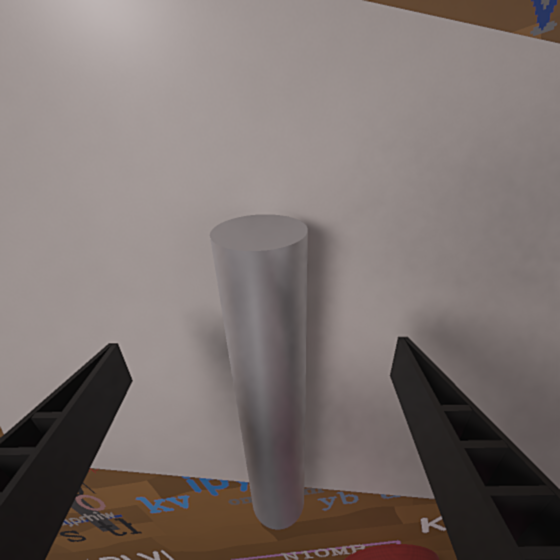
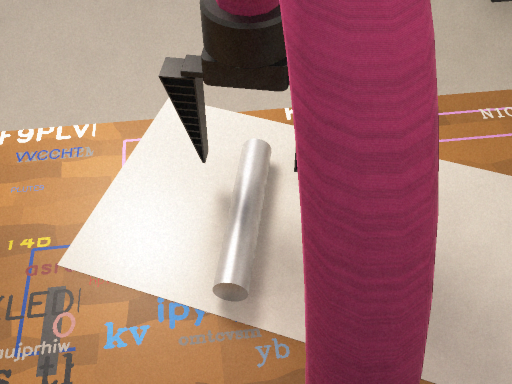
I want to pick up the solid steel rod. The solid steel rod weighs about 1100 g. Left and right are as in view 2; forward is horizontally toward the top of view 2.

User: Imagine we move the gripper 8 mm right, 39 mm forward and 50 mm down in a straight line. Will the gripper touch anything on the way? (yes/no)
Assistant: yes
